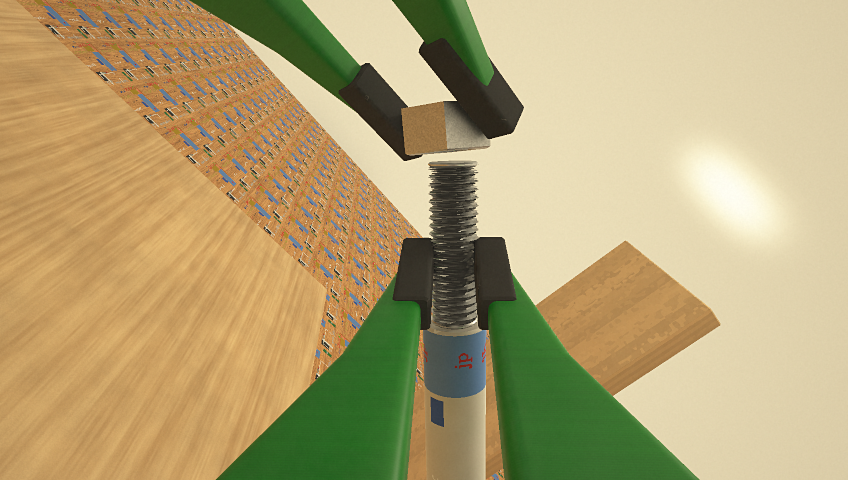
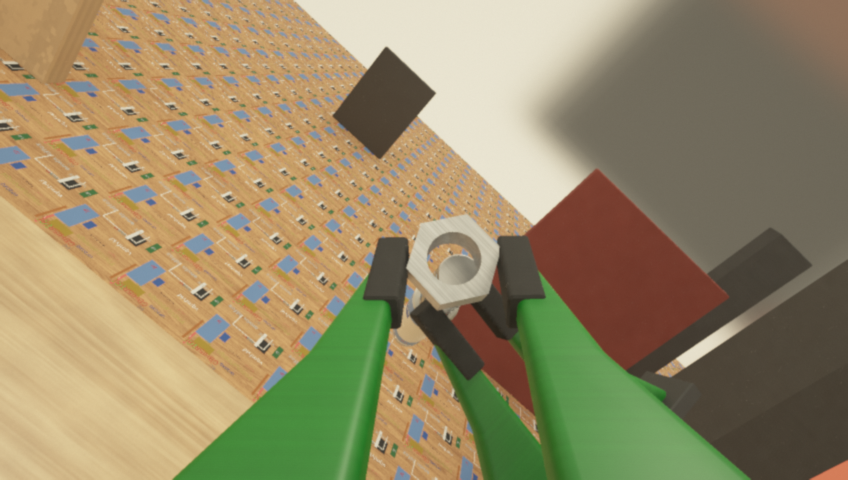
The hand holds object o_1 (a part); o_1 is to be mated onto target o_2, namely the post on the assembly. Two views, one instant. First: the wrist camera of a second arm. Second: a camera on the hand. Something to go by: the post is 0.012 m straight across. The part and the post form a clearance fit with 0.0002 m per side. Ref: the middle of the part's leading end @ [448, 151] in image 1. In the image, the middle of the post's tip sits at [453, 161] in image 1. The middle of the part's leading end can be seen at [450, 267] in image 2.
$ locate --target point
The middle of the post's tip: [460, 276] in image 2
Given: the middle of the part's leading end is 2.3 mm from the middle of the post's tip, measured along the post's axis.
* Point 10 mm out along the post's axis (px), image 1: [452, 117]
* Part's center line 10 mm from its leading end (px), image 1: [444, 108]
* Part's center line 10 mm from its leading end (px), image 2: [454, 258]
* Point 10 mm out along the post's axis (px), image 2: [468, 267]
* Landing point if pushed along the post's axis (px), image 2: [448, 269]
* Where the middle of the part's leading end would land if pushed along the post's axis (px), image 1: [448, 161]

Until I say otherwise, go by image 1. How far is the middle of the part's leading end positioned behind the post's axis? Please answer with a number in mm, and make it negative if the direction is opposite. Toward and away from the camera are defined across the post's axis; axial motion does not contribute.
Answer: 3

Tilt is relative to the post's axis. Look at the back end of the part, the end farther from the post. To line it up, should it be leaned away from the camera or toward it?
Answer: Toward it

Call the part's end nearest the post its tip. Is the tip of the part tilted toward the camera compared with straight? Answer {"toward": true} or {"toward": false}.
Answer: {"toward": true}

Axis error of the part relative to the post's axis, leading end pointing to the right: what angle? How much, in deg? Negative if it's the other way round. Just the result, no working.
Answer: 4

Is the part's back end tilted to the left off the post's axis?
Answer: Yes
